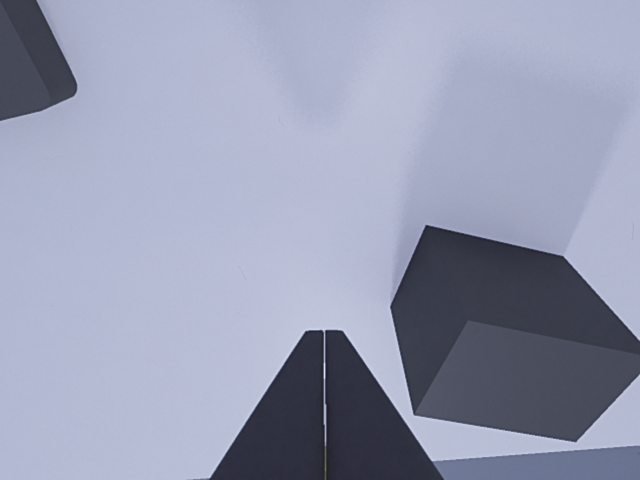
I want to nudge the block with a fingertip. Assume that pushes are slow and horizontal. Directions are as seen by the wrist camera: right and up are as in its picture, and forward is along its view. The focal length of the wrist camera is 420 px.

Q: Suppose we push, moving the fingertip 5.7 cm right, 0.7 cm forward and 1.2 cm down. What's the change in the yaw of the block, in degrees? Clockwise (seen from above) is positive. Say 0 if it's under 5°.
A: 0

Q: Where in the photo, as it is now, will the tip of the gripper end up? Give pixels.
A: [497, 363]

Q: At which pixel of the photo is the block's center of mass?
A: [496, 327]

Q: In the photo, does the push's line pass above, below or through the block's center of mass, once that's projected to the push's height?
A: Through it

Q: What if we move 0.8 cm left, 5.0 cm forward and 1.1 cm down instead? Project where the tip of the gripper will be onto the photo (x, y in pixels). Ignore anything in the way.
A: [304, 333]

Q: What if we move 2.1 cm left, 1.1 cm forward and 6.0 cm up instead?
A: [261, 149]
